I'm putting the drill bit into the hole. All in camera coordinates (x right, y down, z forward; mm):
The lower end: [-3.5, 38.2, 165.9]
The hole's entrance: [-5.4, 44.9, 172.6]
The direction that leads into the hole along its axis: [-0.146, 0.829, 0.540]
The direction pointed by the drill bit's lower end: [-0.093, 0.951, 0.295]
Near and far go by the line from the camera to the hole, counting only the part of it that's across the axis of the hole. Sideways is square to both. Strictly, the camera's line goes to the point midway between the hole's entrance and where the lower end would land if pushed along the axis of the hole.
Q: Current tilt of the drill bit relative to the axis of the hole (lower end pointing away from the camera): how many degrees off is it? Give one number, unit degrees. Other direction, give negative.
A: -15

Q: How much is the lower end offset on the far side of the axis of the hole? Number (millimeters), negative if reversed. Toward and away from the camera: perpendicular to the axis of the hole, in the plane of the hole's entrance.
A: -1.9

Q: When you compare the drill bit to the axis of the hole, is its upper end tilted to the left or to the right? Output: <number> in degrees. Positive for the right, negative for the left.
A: -5

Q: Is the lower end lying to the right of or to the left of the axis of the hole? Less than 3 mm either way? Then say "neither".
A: neither
